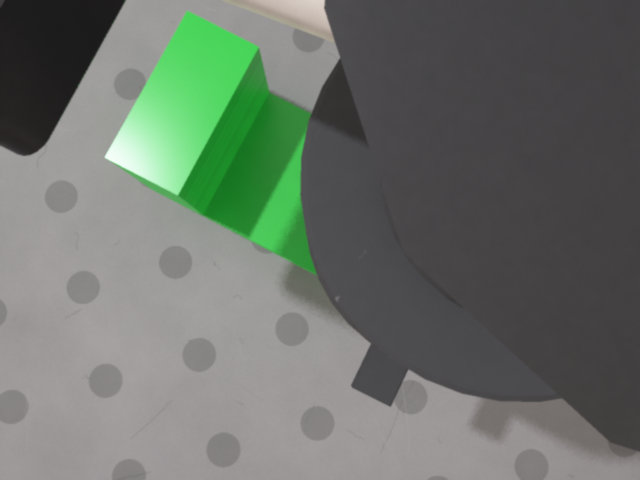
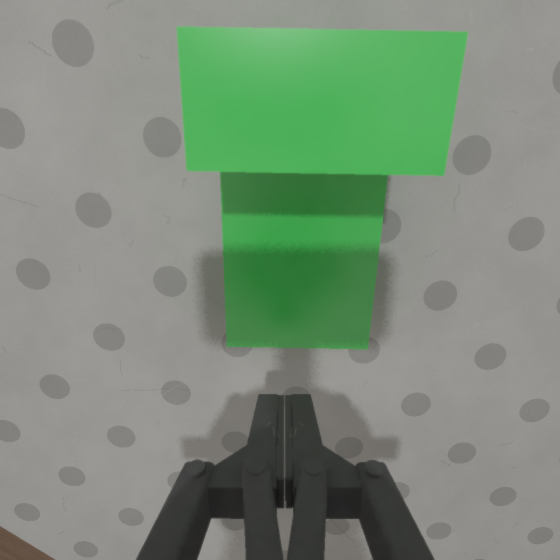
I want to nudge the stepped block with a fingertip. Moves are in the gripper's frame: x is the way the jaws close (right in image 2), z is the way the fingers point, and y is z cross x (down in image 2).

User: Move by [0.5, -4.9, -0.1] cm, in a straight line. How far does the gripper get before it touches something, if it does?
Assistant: All the way
